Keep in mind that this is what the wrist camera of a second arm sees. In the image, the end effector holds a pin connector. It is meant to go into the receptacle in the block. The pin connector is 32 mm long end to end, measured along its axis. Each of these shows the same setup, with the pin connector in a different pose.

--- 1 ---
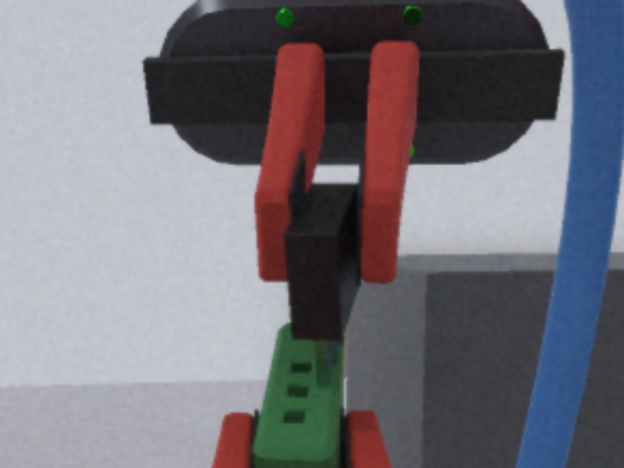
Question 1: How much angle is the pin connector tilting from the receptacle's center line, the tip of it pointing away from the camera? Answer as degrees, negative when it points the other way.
-2.0
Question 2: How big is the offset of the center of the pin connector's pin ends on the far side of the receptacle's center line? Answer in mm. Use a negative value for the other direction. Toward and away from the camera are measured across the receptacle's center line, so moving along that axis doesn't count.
9
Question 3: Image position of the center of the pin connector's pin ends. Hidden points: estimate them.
[331, 360]
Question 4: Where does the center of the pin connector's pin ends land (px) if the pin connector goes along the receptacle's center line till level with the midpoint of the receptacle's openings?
[331, 362]
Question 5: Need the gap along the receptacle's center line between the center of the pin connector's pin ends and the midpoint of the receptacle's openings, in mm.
0 mm

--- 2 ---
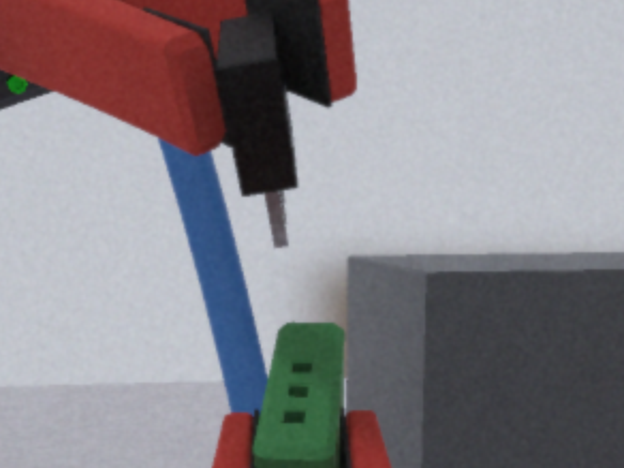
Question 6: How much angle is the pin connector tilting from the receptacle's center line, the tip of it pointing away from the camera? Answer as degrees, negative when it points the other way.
4.3
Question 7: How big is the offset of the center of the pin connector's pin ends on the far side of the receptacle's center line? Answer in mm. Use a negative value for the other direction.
10
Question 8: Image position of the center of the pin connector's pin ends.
[279, 221]
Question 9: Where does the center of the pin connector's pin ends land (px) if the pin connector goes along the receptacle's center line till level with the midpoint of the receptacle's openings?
[286, 362]
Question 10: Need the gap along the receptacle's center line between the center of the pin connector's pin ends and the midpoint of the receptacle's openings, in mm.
30 mm
